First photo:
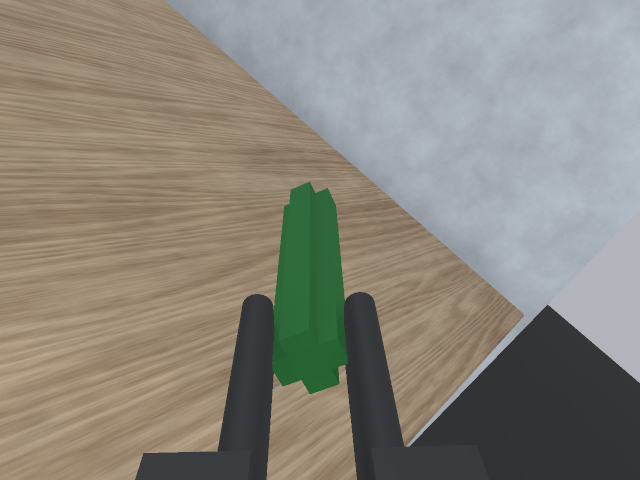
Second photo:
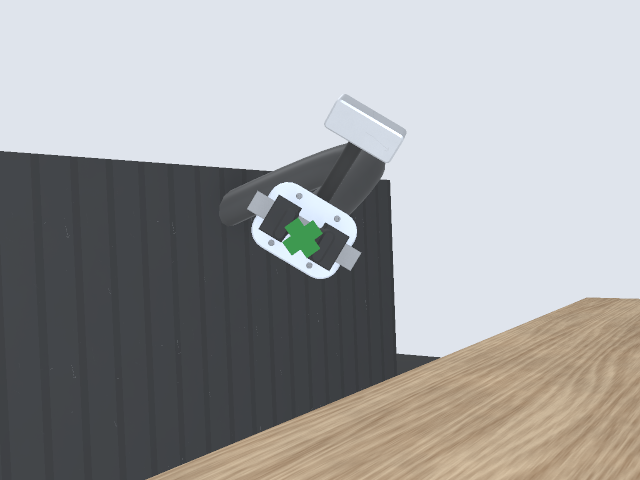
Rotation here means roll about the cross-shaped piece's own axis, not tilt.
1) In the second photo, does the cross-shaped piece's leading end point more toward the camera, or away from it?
toward

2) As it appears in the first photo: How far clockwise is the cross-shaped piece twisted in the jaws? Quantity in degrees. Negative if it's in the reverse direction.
-24

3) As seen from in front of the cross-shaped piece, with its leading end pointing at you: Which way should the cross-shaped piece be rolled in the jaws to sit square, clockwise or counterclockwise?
counterclockwise

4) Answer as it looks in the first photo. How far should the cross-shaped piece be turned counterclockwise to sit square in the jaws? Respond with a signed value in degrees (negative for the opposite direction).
-24
